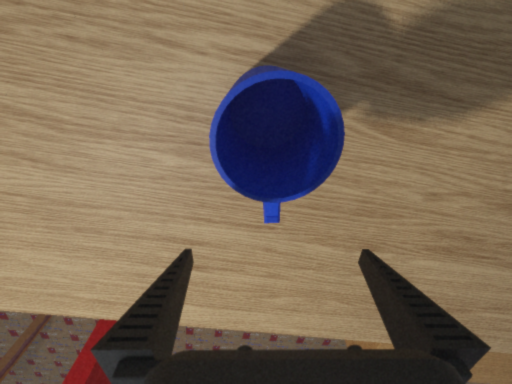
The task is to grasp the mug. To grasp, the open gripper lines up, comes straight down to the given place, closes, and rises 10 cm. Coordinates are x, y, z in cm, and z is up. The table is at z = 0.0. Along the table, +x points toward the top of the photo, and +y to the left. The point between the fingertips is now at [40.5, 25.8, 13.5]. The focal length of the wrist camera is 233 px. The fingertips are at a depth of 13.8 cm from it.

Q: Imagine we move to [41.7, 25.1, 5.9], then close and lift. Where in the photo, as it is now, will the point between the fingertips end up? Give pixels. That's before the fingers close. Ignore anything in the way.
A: [277, 180]

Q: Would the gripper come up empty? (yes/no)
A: no

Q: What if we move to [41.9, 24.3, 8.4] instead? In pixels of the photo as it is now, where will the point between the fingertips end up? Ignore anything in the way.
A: [291, 192]

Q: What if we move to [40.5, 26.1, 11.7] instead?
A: [270, 236]
